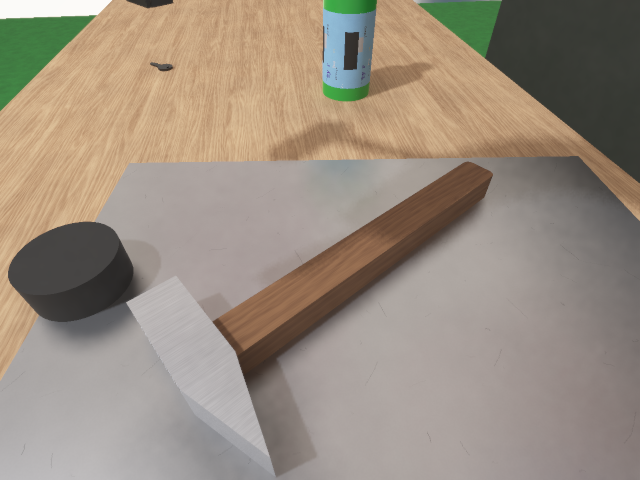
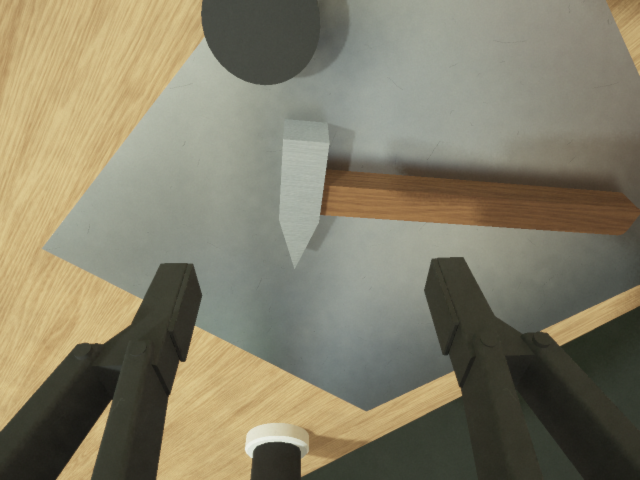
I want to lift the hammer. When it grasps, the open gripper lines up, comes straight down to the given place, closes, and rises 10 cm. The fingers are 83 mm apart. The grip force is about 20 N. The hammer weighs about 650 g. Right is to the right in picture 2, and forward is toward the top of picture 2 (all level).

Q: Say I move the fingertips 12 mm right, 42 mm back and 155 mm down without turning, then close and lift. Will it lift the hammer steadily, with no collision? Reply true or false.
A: true

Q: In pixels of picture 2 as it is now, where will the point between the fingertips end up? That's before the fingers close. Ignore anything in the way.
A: (327, 161)

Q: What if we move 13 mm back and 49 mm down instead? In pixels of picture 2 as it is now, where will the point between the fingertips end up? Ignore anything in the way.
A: (312, 221)

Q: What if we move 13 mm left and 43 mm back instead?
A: (283, 347)
